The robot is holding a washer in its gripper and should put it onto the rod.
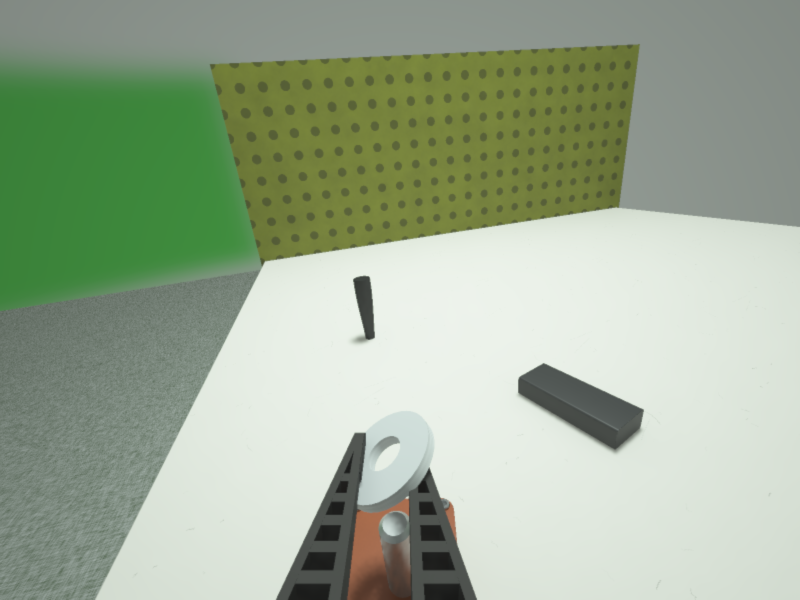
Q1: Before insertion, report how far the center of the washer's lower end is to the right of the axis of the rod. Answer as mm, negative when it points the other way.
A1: 2.4

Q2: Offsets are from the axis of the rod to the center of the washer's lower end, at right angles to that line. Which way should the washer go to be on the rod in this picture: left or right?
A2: left

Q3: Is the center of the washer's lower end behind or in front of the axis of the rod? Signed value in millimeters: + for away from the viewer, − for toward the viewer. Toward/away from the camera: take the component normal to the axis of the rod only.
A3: 3.4

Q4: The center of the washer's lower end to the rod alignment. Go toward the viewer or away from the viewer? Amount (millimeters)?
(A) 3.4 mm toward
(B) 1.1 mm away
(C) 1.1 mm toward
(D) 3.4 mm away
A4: A

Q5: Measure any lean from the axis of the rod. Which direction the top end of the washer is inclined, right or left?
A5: It is inclined to the left.

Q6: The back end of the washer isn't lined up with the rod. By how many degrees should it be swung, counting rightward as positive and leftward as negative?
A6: +27°

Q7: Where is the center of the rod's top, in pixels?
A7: (394,523)

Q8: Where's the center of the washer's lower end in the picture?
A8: (390,460)

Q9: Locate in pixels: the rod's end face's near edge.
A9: (396,535)

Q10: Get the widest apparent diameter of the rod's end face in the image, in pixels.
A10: 25

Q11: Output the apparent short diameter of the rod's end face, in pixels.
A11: 23

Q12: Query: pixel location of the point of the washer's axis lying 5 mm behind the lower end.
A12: (384,453)

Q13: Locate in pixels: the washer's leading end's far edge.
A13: (386,426)

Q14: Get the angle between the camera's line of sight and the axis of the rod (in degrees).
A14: 36

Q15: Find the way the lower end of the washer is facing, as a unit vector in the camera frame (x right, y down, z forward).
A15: [0.54, 0.77, 0.33]

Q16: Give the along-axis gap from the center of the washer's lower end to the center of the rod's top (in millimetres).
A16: 32.5

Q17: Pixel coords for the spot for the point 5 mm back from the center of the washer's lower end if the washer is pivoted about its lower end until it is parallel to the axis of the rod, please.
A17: (389,451)

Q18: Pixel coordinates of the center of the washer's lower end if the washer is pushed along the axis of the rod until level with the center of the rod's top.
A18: (398,515)

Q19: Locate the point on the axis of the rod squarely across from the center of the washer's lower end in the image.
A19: (386,468)
